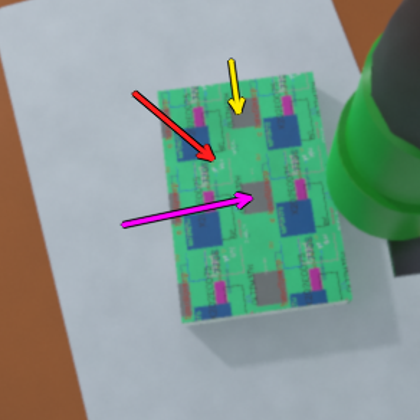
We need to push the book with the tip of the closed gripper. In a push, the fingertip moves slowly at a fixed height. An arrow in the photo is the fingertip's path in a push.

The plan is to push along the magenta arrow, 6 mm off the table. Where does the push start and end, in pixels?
From [123, 224] to [249, 198]

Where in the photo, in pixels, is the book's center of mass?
[251, 195]

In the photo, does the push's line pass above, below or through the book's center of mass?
Through it

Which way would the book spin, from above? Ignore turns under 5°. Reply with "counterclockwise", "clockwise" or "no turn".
no turn
